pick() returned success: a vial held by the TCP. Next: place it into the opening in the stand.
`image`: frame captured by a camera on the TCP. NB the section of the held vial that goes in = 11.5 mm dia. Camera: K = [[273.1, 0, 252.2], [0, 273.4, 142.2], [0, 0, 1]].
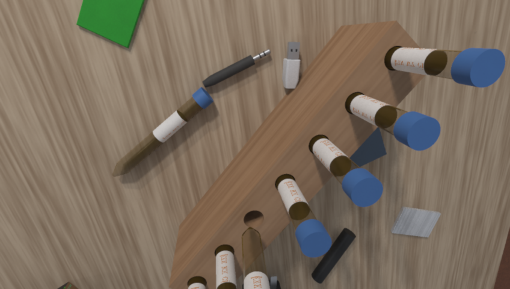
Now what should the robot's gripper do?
Tilt the vial's back end 2.3° right and 9.6° away from the camera, pivoting on its tip. Shift the vial 4 mm right and 5 mm toward the camera. Then guide it straight in.
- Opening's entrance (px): (253, 219)
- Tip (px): (250, 228)
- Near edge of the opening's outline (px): (252, 210)
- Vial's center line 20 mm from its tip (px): (252, 247)
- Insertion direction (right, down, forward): [-0.14, -0.35, 0.93]
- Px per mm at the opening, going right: 1.6
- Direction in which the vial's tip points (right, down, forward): [-0.07, -0.21, 0.98]
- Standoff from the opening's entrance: 3 mm
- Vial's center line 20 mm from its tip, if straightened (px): (254, 251)
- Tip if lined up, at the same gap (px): (254, 221)
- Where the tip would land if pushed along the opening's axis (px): (249, 226)
